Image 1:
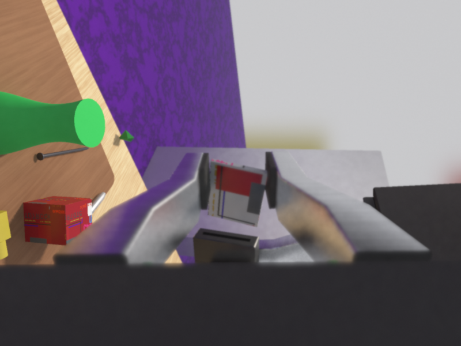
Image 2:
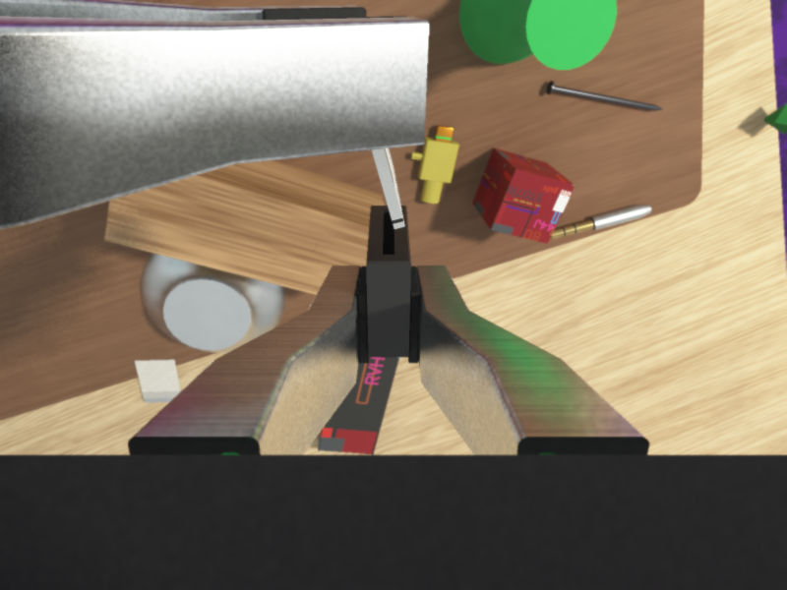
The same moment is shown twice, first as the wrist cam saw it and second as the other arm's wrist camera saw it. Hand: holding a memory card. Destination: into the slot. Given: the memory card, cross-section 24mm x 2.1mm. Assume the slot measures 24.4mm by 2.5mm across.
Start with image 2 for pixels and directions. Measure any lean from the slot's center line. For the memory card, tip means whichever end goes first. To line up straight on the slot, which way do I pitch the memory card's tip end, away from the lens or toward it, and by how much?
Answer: Toward the lens, 11°
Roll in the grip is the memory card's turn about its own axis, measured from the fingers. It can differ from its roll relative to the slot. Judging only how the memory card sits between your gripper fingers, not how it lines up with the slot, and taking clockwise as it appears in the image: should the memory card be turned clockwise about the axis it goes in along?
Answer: No
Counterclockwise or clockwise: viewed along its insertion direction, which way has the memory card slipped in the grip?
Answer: It has slipped clockwise in the grip.
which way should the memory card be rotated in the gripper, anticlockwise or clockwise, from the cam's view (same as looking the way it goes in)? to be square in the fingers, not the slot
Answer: anticlockwise
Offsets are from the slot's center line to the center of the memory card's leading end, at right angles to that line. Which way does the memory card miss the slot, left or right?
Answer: right
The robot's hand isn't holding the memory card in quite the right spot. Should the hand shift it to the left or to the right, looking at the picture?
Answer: It should shift it to the left.
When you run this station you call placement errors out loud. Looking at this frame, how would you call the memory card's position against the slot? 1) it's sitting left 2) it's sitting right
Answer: 2
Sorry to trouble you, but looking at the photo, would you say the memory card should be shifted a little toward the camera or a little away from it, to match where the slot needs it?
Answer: away
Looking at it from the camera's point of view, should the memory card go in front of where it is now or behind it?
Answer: behind
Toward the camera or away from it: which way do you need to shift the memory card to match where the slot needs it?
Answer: Away
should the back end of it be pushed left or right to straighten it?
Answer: right
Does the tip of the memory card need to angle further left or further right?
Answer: Further left
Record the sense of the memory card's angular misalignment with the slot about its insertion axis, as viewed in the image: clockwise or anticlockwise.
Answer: anticlockwise
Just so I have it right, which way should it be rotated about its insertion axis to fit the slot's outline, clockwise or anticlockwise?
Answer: Clockwise
